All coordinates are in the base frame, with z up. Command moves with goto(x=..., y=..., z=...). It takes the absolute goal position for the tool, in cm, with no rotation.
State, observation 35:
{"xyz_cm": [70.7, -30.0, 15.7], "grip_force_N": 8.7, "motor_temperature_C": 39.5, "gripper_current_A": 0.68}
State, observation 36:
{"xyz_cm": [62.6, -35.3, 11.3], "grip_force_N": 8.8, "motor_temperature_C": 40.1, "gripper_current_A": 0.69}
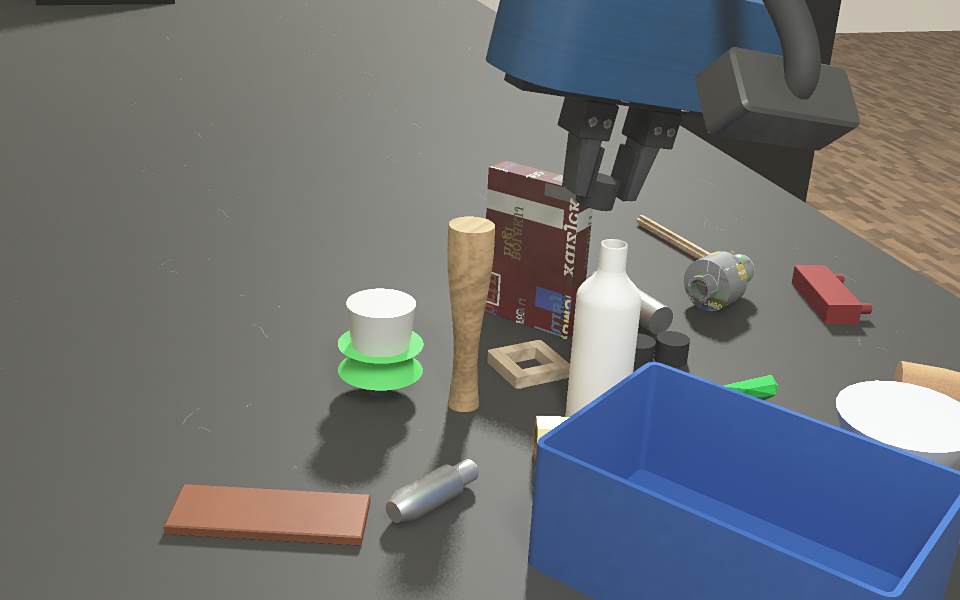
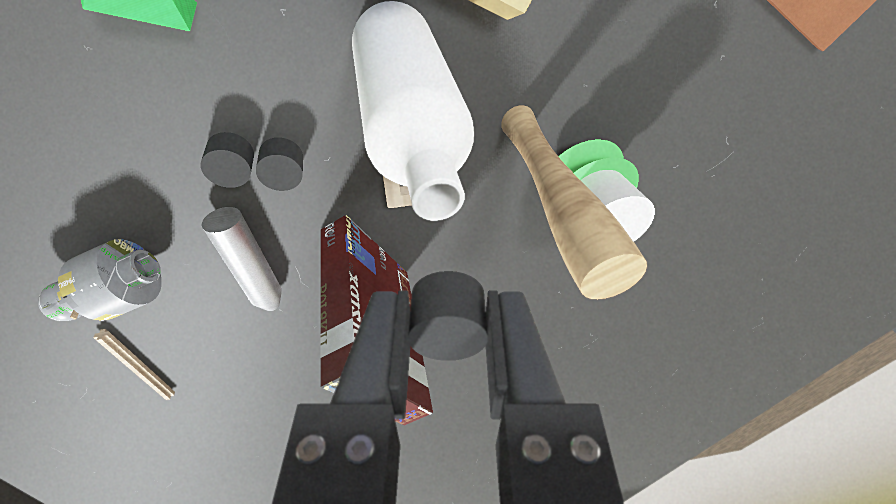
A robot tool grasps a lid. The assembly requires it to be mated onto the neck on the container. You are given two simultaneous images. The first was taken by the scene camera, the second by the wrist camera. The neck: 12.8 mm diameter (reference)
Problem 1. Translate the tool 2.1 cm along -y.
goto(x=62.6, y=-37.4, z=11.3)

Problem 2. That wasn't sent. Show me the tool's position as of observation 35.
[70.7, -30.0, 15.7]

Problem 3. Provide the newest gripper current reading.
0.69 A
